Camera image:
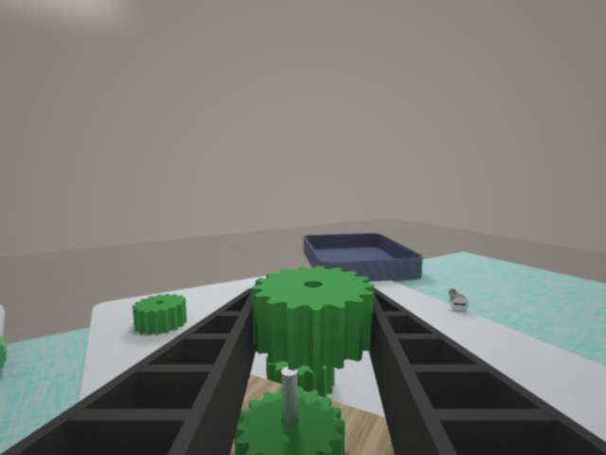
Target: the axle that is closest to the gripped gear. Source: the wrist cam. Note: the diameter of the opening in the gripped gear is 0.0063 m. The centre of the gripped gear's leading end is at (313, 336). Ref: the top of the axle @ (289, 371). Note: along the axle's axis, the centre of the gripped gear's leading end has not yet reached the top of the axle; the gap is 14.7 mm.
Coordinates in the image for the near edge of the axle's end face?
(289, 375)

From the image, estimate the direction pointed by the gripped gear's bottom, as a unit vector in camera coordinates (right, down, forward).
[0.00, 0.98, 0.18]

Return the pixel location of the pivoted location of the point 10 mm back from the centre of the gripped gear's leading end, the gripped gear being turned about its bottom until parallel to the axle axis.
(313, 308)

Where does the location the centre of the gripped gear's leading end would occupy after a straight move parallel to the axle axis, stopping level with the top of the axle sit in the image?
(313, 376)

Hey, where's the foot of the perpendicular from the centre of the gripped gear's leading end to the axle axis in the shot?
(289, 332)

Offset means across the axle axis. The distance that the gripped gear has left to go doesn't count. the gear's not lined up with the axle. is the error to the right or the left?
to the right

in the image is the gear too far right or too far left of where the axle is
too far right

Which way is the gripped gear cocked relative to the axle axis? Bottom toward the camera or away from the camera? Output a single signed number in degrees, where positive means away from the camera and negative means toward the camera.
+1.3

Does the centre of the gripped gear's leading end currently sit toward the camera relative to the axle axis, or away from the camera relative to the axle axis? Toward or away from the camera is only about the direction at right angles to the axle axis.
toward

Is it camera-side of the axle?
Yes.

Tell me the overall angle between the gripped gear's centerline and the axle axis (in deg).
1.3
